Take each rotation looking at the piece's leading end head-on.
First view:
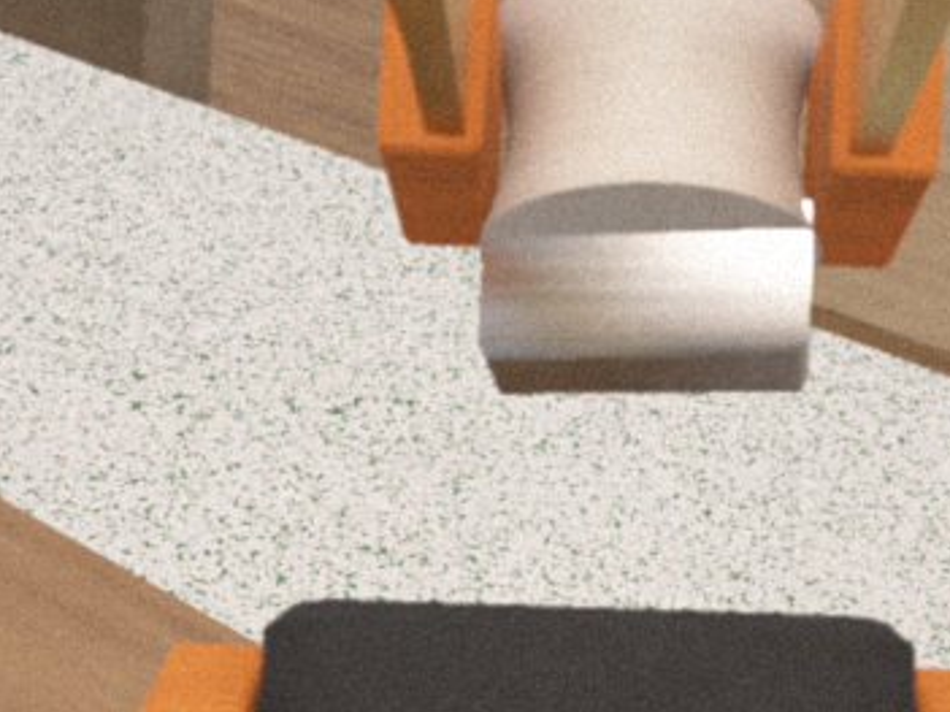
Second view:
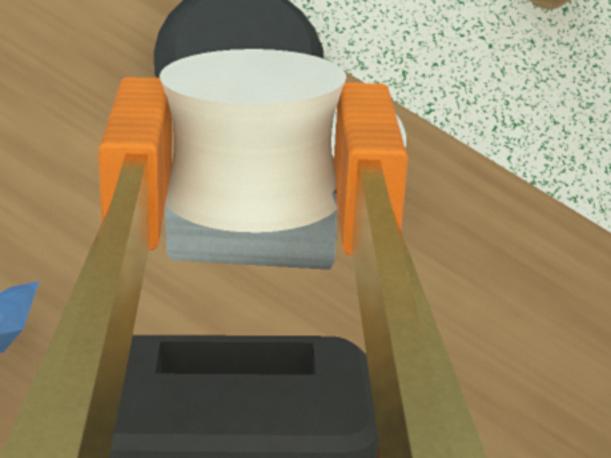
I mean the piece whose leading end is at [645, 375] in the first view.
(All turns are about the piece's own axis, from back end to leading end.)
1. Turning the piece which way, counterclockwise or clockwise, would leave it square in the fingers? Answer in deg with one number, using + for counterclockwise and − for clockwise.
-6.4
